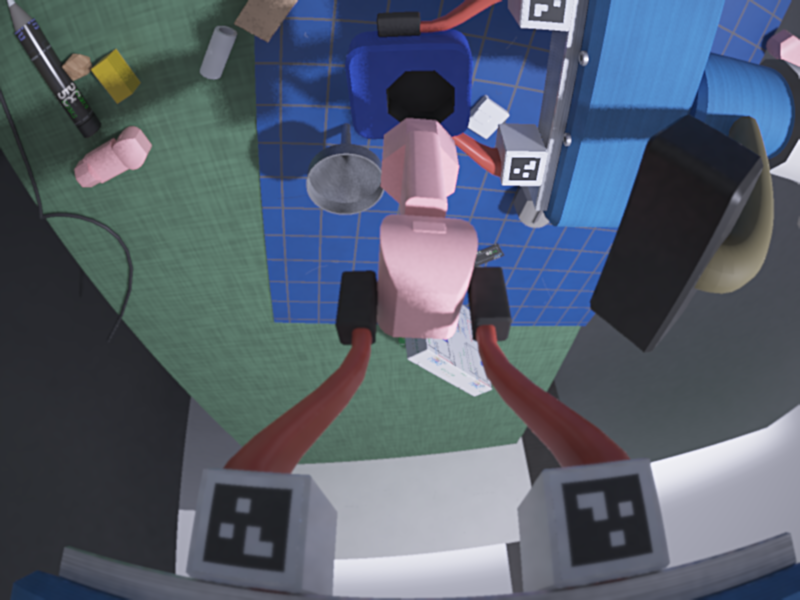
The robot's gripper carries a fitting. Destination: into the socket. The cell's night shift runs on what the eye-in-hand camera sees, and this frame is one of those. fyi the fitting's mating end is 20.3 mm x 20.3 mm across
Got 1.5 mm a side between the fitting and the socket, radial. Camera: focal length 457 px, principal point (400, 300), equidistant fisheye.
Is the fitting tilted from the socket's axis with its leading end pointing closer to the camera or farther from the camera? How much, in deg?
3.5 deg farther
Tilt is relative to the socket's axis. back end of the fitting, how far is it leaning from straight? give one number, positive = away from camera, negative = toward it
-3.5°
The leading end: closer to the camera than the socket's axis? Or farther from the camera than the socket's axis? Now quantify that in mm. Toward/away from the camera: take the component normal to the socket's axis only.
0.3 mm farther
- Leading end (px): (417, 147)
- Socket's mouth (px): (420, 100)
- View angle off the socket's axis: 28.8 deg
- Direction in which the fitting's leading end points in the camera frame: [0.01, -0.77, 0.64]
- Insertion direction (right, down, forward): [0.01, -0.81, 0.59]
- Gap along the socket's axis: 28.8 mm
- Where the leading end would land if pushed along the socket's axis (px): (416, 101)
